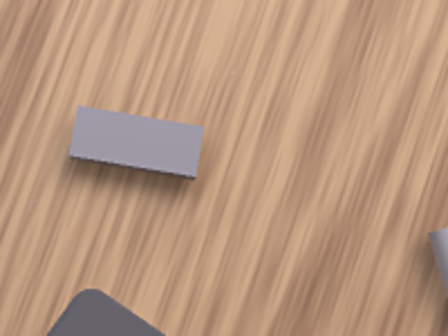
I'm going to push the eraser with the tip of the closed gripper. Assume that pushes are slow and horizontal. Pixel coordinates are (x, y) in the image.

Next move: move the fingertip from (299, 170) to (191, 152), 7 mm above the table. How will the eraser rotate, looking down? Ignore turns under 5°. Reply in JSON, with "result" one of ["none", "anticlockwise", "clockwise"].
{"result": "none"}
